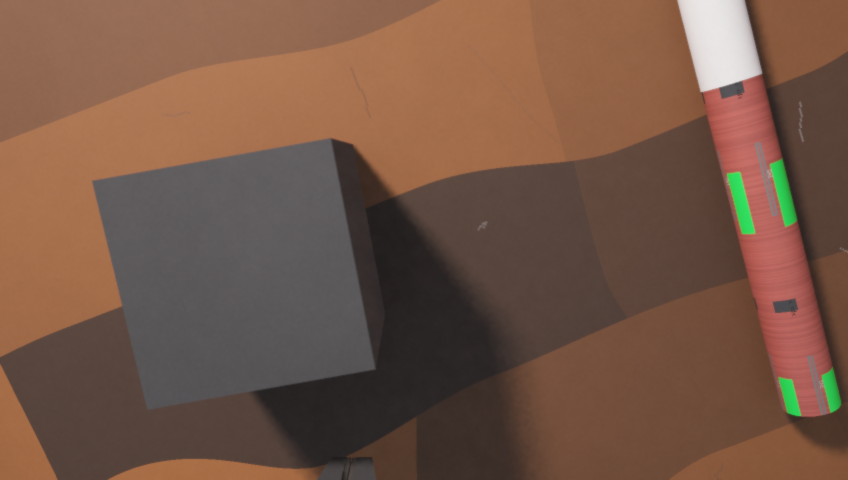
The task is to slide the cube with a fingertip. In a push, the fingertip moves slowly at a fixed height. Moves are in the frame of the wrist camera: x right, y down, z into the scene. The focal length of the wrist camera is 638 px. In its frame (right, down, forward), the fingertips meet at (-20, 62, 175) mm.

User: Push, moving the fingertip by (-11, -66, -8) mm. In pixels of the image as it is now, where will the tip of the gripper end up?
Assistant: (304, 227)

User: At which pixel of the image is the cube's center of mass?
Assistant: (264, 258)

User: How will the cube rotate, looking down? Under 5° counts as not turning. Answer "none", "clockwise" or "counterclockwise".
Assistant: counterclockwise

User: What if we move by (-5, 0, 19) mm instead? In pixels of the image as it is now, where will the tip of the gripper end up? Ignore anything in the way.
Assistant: (343, 444)

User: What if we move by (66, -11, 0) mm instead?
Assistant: (593, 428)
